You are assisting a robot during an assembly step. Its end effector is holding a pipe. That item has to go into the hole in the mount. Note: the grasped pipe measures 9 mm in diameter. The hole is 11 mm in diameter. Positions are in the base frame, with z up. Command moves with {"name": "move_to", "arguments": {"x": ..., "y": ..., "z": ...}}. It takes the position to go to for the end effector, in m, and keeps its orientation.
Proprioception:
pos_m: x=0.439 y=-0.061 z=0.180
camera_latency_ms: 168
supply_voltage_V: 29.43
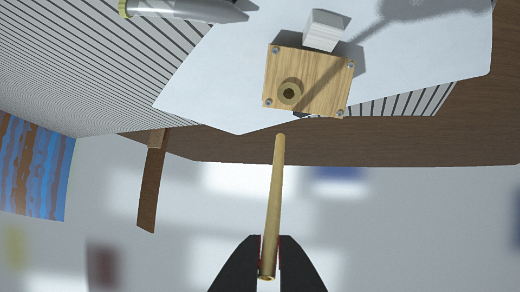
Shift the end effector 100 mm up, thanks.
{"name": "move_to", "arguments": {"x": 0.439, "y": -0.061, "z": 0.280}}
